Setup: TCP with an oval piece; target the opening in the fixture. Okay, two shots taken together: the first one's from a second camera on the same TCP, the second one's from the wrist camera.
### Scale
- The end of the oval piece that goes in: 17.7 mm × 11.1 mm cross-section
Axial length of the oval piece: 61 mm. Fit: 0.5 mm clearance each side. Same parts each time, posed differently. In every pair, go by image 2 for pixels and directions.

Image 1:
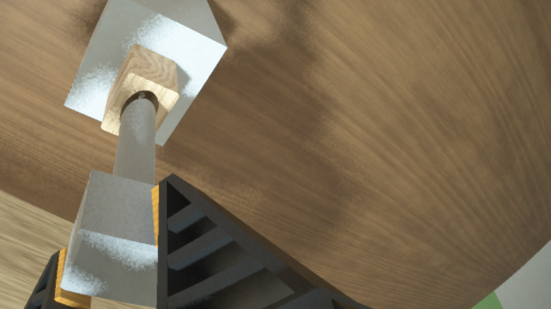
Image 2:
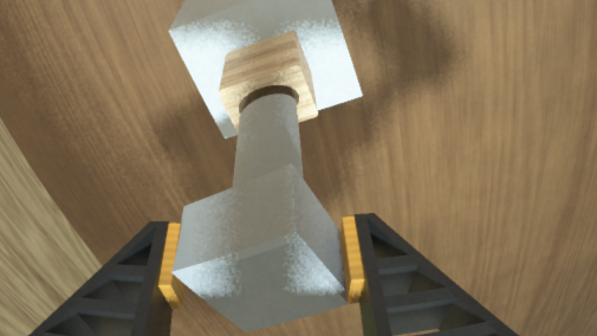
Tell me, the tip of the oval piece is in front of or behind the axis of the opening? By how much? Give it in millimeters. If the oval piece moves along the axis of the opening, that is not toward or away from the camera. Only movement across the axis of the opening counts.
0 mm
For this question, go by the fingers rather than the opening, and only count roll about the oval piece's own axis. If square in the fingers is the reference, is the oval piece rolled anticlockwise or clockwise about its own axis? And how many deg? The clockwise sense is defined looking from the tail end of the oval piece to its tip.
25 deg anticlockwise

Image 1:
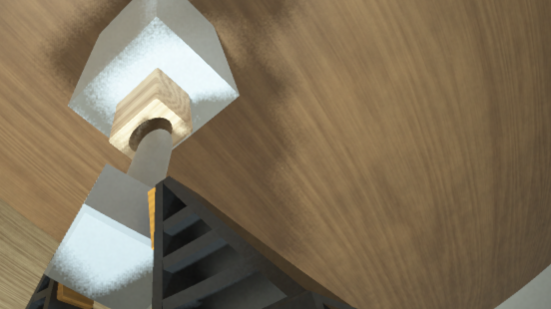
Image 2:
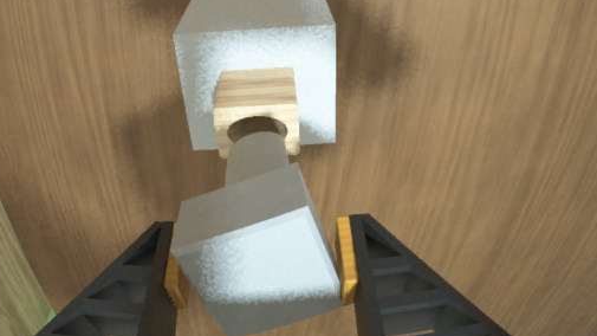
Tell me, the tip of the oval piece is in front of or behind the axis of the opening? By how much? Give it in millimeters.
3 mm behind
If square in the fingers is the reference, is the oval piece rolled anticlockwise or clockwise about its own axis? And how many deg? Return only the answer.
17 deg anticlockwise

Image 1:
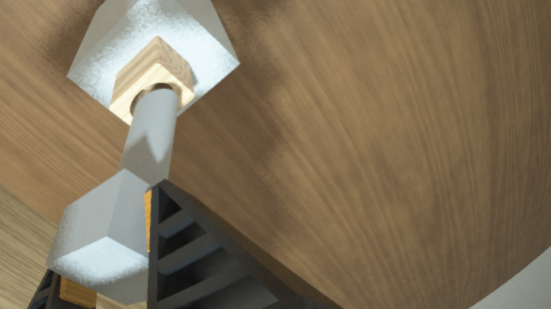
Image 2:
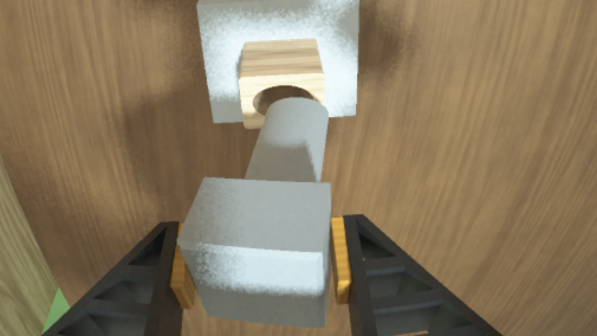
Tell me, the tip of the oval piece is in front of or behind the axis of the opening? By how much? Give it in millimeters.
2 mm in front
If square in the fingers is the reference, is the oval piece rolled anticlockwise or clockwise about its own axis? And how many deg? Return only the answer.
2 deg anticlockwise

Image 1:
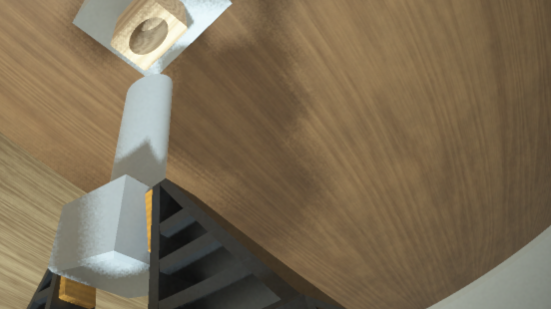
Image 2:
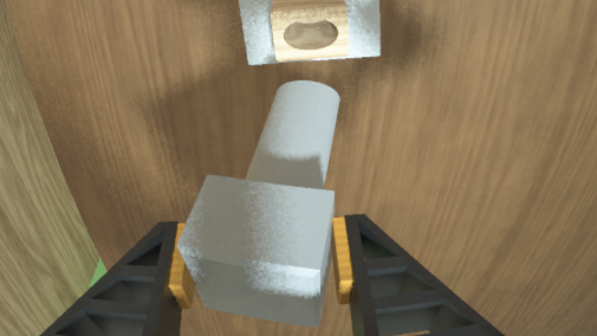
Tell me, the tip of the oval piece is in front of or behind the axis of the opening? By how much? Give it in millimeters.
3 mm behind
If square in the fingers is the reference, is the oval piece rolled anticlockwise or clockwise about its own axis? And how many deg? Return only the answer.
1 deg anticlockwise
